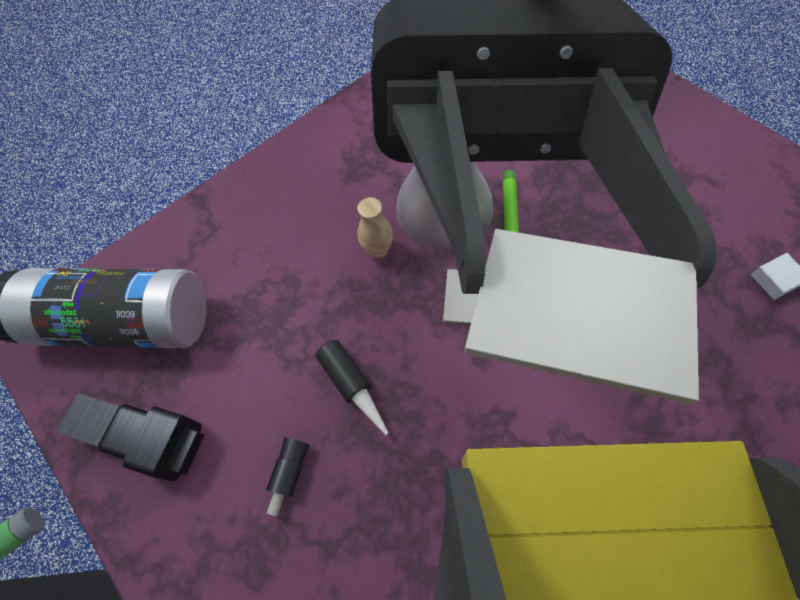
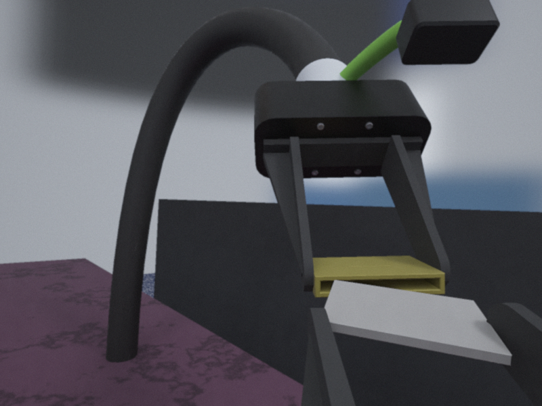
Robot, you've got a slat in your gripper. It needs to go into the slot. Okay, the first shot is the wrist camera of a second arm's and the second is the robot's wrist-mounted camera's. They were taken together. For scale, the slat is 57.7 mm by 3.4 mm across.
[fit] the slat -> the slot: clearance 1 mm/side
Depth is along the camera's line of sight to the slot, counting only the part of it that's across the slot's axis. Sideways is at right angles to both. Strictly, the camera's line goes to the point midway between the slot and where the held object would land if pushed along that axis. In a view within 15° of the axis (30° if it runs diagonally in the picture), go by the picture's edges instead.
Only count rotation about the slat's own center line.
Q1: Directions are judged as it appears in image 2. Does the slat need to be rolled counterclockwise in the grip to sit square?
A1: yes
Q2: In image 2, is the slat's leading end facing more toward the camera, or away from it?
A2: away
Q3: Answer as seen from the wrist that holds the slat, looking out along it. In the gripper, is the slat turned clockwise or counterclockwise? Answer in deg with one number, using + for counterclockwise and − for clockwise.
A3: -4
